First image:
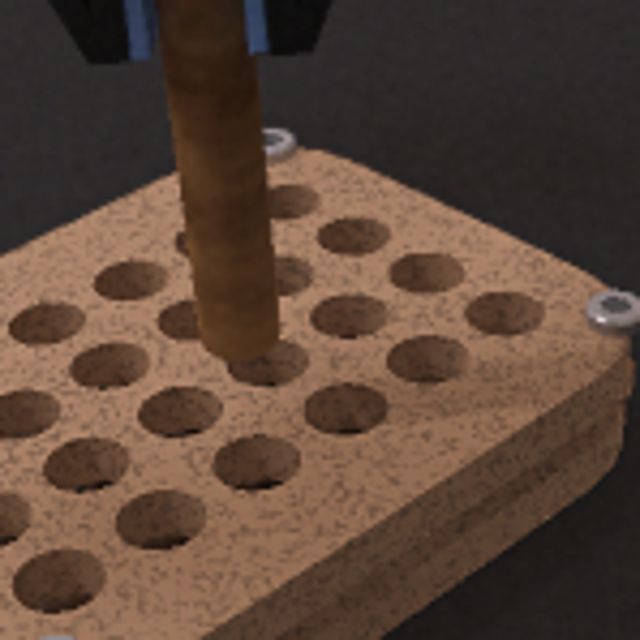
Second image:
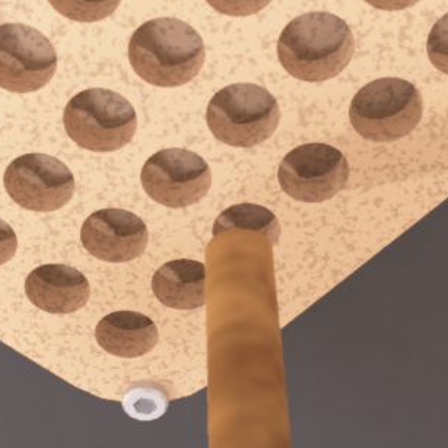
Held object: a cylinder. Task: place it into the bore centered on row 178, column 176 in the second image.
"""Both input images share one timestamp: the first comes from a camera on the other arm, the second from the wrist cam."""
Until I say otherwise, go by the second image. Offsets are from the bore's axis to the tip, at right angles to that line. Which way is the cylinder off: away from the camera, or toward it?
away
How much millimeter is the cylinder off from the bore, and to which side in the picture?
7.8 mm to the right
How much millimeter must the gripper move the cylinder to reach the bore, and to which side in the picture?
7.8 mm to the left
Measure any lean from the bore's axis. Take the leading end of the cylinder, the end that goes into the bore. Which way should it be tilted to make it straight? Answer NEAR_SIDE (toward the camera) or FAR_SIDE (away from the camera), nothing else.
FAR_SIDE
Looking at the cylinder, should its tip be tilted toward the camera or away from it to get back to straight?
away
